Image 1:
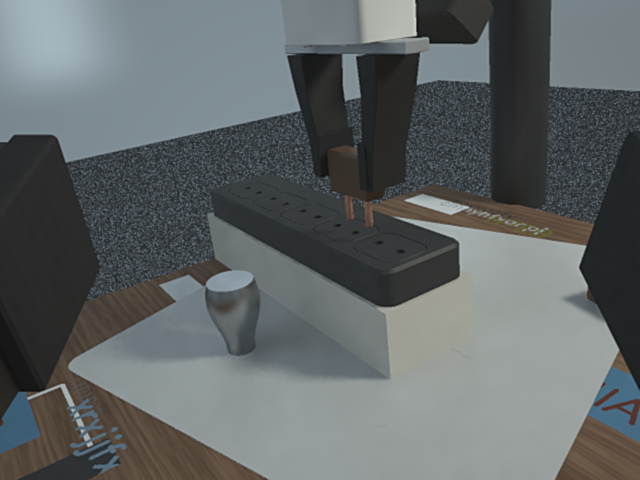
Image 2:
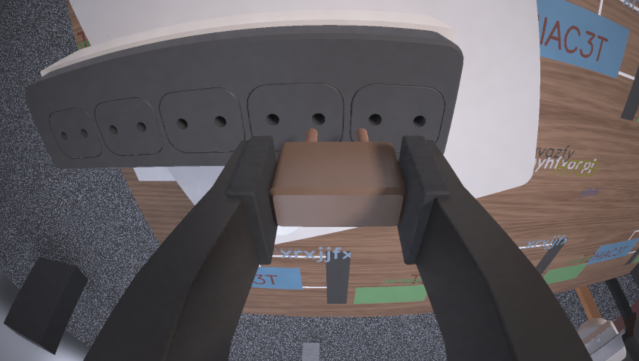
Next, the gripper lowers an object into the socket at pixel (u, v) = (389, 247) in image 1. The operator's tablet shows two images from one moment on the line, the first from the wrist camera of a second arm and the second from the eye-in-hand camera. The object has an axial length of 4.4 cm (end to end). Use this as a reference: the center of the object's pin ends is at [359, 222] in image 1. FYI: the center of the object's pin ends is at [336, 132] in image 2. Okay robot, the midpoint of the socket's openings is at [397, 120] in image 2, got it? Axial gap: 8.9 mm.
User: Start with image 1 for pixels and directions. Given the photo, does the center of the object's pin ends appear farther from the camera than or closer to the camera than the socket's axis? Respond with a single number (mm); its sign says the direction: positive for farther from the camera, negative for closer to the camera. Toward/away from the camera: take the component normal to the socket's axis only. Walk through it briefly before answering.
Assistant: Image 1: tip at [359, 222], socket at [389, 247]
Image 2: tip at [336, 132], socket at [397, 120]
Let g be the gap along the axis, d the offset away from image 1's camera, and s the offset to the right in image 1
s ≈ -16.3 mm
In image 1 it looks 15.7 mm out along the axis: 0.92 g + 0.4 d + 0.01 s = 15.7
In image 2 it looks -4.4 mm out along the axis: 0.49 g - 0.78 d - 0.39 s = -4.4
Solving: g = 8.8 mm, d = 19.3 mm
=> 19.3
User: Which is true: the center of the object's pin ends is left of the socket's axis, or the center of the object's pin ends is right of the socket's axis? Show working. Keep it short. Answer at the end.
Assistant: Tip at [359, 222], socket at [389, 247]
Gap along the axis ≈ 8.9 mm
Pushed straight in, it lands at [360, 236]
Its miss has a component of 27.8 px left
Scale that way ≈ 1.7 px/mm
Offset = 27.8 / 1.7 = 16.4 mm
=> Left
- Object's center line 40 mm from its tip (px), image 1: [354, 157]
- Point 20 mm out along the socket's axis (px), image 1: [387, 214]
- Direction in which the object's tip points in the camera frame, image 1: [0.10, 0.93, 0.35]
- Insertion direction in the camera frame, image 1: [0.11, 0.93, 0.36]
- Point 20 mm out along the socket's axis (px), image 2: [407, 146]
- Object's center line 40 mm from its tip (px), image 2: [337, 202]
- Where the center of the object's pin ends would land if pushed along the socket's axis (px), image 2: [336, 121]
